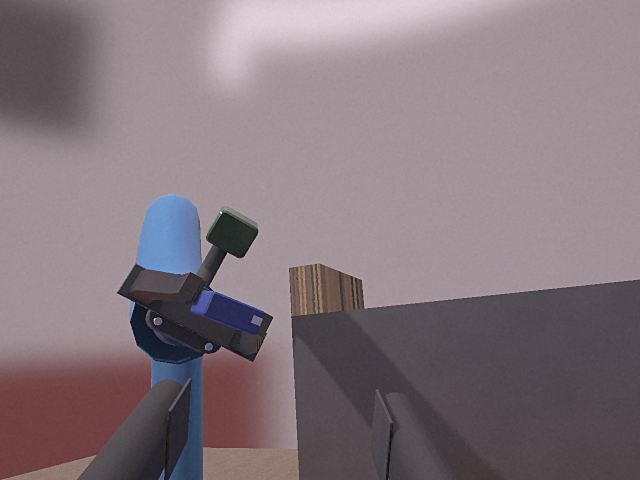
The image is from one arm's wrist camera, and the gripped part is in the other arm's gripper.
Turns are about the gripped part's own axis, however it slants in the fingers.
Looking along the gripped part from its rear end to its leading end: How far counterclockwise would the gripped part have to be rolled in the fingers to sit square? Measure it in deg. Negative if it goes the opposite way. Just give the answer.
7

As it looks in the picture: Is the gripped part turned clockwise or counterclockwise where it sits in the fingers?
counterclockwise

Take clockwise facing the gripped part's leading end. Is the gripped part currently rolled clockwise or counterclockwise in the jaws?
counterclockwise

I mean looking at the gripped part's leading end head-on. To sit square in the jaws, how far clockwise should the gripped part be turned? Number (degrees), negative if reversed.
7
